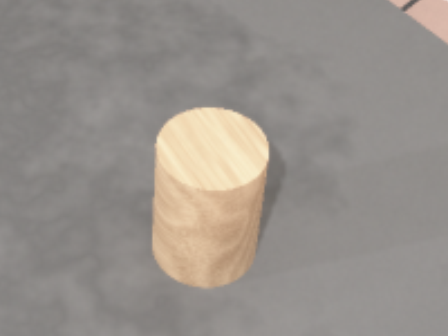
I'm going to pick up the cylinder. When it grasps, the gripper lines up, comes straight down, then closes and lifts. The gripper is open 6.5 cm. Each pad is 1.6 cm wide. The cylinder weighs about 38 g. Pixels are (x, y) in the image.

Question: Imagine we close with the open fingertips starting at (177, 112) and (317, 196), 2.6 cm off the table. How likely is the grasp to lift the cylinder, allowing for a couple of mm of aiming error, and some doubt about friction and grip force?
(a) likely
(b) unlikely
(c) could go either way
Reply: b
